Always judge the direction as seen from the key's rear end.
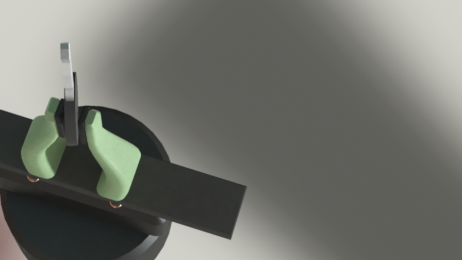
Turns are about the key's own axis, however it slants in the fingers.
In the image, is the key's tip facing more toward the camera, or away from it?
Toward

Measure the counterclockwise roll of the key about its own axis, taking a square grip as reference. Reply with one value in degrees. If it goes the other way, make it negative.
-20

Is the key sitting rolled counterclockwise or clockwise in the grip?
Clockwise
